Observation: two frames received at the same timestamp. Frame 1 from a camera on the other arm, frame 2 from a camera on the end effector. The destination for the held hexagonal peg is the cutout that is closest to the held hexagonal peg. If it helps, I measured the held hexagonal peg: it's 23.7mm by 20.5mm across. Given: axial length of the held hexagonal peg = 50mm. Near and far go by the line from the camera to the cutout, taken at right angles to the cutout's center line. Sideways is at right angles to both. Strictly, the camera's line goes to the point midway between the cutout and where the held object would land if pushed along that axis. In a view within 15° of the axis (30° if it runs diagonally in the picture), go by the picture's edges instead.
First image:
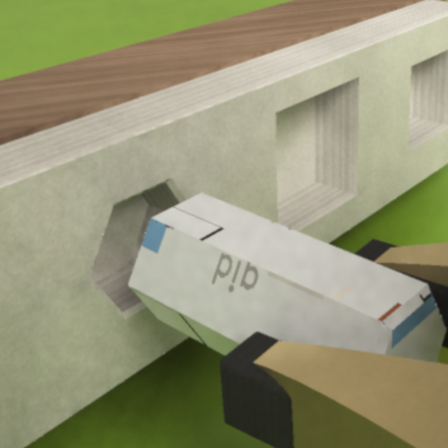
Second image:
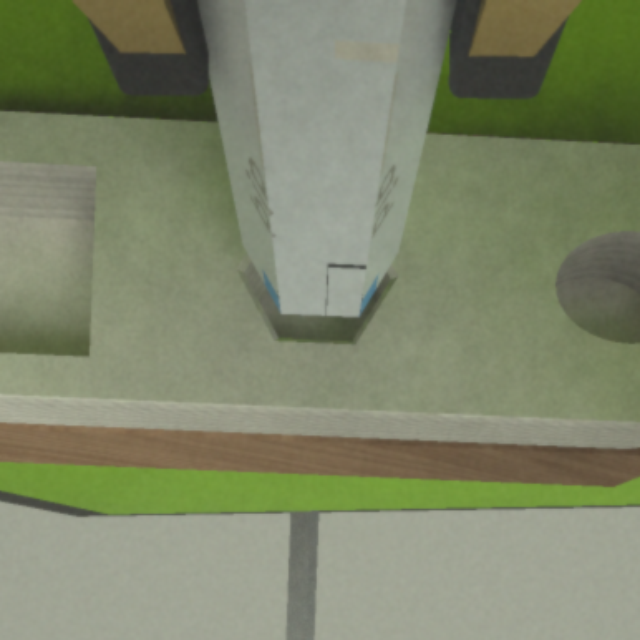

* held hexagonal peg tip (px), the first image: [175, 253]
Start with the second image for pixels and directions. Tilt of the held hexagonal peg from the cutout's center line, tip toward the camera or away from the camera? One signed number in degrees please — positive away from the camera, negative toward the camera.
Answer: -1
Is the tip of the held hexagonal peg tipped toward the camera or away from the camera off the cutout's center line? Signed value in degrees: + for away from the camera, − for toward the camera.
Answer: -1
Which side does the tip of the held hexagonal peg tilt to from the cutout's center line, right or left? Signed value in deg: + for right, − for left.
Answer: -2
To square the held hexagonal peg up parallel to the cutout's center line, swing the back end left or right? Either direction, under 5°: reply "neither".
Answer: neither
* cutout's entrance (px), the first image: [148, 248]
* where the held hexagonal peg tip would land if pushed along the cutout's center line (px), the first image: [143, 240]
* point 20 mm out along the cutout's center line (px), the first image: [226, 281]
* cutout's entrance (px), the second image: [317, 272]
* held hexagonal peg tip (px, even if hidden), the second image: [321, 253]
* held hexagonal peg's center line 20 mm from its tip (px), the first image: [257, 292]
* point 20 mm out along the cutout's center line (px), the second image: [313, 182]
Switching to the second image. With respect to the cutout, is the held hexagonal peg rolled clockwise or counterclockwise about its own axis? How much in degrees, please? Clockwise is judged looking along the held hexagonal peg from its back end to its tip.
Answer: counterclockwise, 1°
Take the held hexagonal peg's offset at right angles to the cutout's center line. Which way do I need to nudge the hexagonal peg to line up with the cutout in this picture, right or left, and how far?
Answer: Left, 1 mm
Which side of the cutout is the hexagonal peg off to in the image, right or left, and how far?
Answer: Right, 1 mm
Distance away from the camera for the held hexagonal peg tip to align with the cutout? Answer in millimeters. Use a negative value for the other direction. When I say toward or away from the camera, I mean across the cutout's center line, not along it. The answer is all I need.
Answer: 2
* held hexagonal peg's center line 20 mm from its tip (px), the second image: [322, 143]
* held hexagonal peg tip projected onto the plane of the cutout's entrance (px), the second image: [322, 284]
